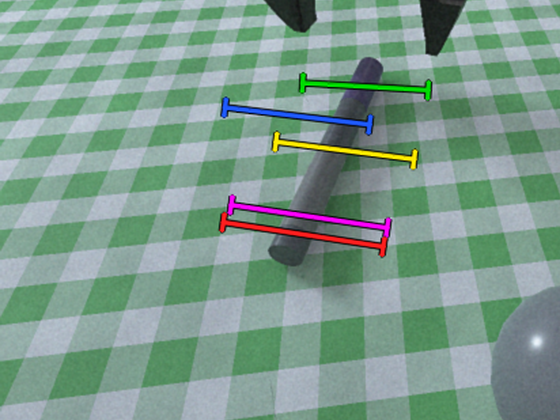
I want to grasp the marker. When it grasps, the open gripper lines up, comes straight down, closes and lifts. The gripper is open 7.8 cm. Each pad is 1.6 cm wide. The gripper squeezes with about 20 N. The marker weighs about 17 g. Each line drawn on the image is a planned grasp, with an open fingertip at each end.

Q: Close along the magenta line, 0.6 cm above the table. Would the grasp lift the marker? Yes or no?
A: Yes
